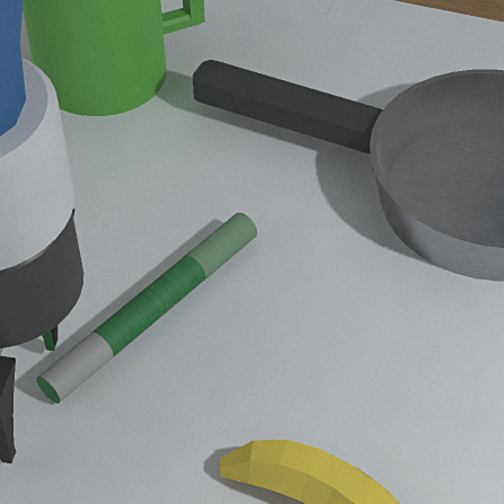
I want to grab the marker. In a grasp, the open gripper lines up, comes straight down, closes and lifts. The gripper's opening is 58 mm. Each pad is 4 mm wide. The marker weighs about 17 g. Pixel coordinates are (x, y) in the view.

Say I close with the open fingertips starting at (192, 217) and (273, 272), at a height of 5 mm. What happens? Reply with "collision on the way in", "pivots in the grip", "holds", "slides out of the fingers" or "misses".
holds
